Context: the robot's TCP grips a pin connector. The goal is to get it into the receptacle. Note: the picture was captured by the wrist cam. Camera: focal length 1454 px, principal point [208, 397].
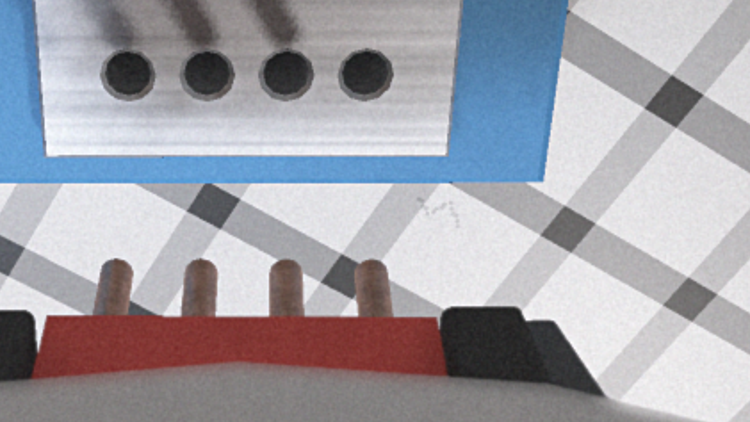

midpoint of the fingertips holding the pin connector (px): [237, 378]

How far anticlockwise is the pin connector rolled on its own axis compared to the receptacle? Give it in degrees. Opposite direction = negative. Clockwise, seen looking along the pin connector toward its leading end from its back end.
1
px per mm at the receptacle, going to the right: 9.9
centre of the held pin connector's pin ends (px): [243, 273]

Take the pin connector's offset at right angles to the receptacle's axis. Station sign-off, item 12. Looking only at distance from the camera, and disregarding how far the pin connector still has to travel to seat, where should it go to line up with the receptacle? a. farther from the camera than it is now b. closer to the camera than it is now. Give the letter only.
b

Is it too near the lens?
No

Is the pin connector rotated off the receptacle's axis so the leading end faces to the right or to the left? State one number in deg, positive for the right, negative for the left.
1

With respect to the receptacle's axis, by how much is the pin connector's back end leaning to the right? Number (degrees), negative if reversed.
-1
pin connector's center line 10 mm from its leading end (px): [241, 330]
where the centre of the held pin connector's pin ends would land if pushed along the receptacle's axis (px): [242, 180]
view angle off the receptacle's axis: 22°
